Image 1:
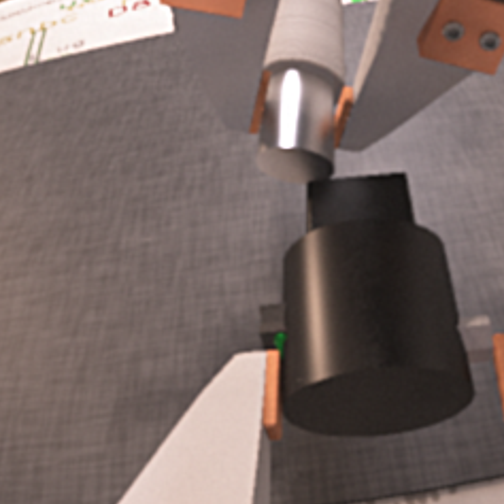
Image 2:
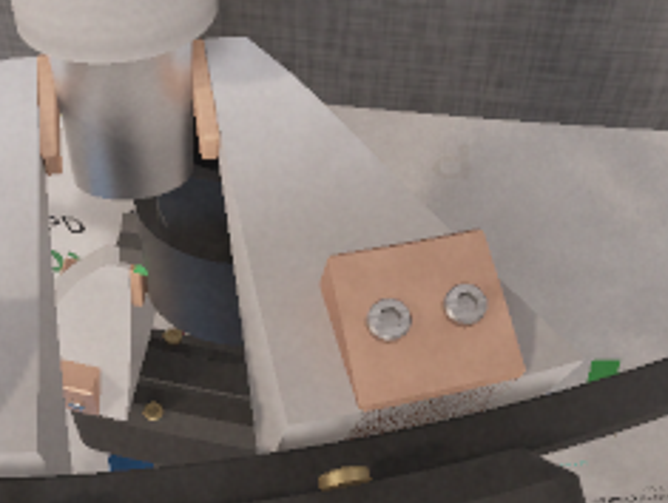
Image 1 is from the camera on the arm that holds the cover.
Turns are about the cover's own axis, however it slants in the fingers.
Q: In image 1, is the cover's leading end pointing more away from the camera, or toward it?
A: Away

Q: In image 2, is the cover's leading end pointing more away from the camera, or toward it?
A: Toward
